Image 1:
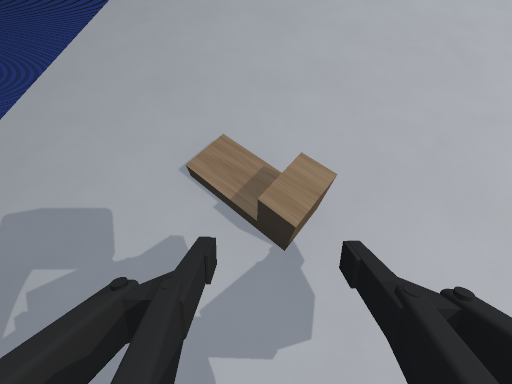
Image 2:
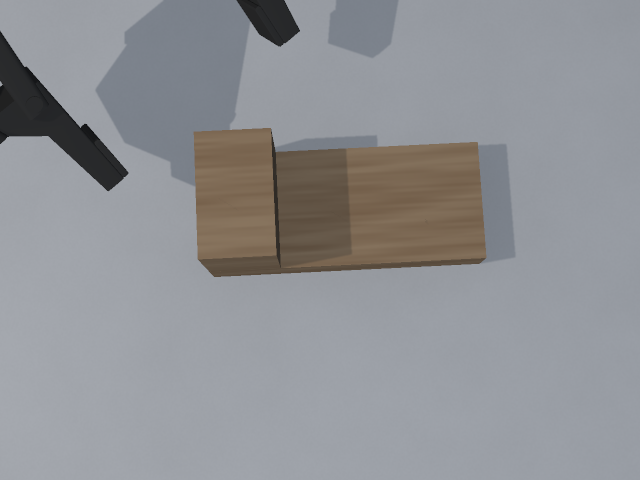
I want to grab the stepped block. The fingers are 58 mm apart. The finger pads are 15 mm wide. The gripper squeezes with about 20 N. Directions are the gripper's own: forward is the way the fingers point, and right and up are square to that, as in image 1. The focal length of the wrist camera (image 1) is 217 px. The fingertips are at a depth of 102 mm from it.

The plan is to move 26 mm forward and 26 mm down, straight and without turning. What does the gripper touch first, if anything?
The table
